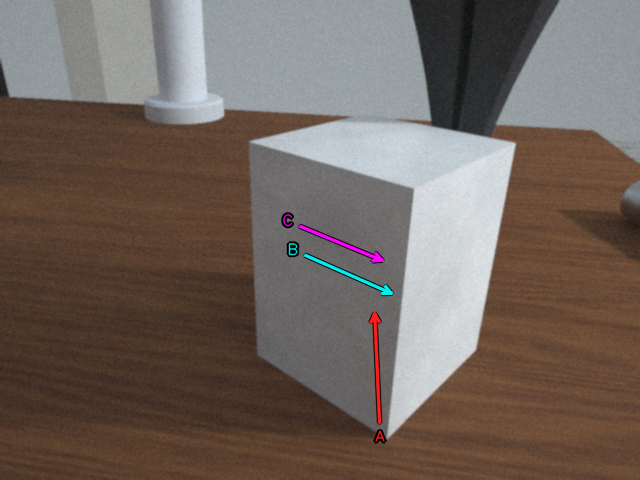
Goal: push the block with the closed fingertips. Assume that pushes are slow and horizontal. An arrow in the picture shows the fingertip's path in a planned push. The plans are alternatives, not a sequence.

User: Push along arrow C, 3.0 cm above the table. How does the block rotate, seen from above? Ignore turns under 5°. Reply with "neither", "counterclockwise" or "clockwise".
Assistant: clockwise

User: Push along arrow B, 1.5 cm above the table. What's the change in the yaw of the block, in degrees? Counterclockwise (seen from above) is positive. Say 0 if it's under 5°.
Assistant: -38

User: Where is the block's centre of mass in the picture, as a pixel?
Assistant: (375, 257)
